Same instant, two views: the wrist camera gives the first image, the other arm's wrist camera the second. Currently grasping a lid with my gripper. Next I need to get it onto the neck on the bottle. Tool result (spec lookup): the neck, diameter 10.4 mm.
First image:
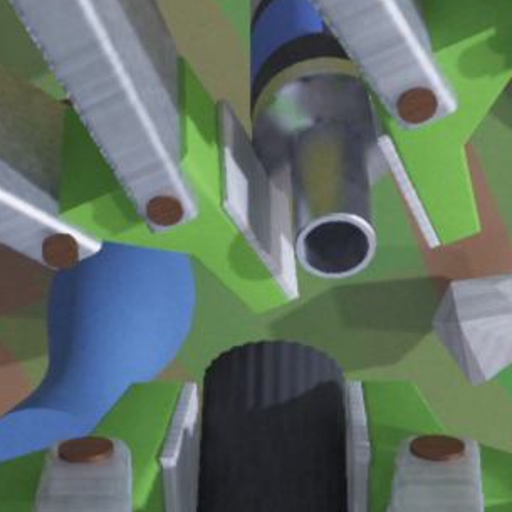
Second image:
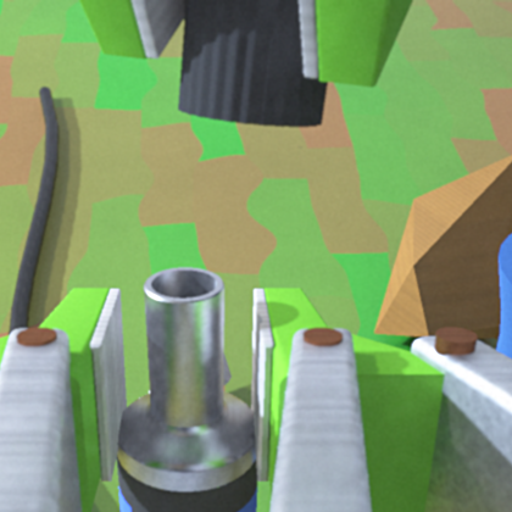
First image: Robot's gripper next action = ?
Tilt the lid's rear end 2 degrees right and 9 degrees toward the camera, pivoting on its leading end. Shift the lid 8.1 mm right and 0.9 mm toward the camera. Then guide it straight on.
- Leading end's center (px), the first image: [274, 382]
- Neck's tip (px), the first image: [335, 247]
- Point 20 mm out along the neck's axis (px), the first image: [344, 362]
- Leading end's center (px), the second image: [249, 116]
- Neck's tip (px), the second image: [184, 283]
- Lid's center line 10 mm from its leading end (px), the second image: [260, 17]
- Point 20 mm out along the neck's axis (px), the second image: [180, 125]
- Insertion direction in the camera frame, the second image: [0.00, 0.85, 0.53]
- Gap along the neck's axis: 21.6 mm
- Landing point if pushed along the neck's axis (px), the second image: [245, 291]
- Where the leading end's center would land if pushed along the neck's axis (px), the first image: [271, 256]
